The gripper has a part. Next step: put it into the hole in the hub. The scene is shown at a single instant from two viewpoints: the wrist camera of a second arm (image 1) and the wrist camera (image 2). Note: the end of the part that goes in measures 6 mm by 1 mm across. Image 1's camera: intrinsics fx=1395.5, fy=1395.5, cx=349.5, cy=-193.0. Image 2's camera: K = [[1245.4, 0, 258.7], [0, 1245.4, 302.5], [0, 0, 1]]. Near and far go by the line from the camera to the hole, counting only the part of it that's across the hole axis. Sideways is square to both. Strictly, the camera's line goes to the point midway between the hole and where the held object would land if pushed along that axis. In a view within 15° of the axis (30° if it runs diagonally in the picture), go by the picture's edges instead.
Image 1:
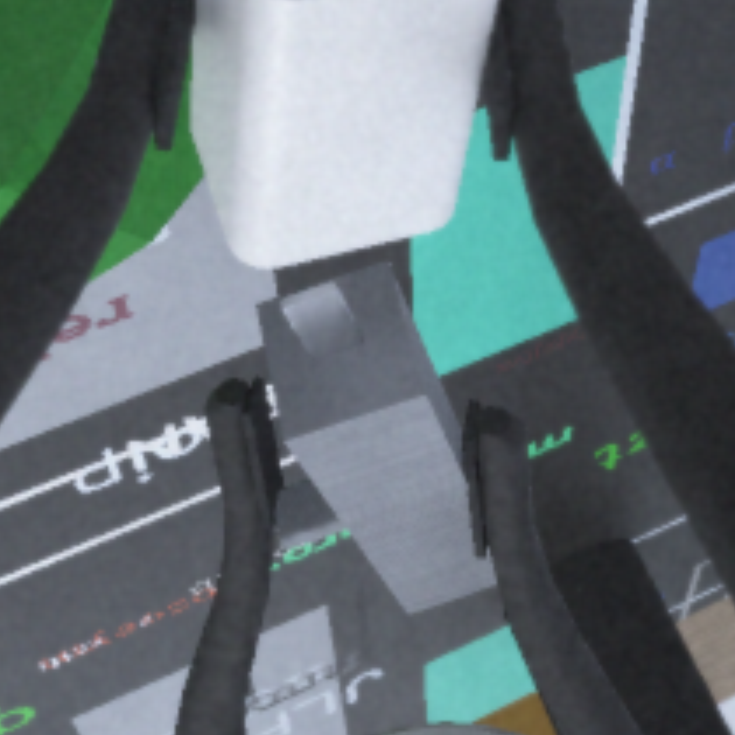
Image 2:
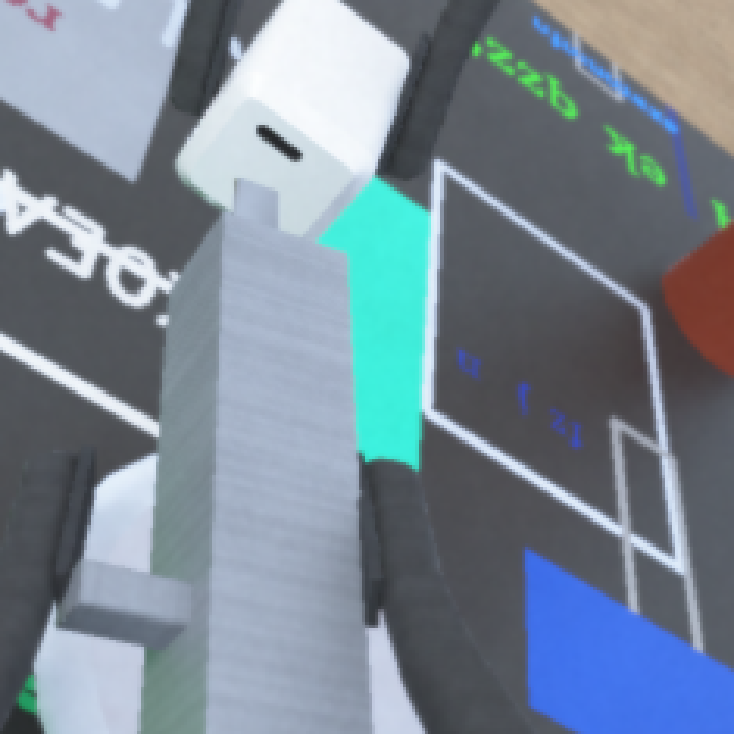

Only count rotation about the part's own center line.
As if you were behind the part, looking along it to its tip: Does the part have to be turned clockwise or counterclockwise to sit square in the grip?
counterclockwise
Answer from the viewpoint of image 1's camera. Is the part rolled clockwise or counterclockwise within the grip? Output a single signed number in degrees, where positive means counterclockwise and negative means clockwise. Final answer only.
24
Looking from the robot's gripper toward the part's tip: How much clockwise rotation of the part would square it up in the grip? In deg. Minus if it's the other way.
-24
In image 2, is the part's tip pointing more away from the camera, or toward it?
away
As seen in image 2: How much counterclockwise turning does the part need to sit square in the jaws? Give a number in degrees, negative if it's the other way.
24
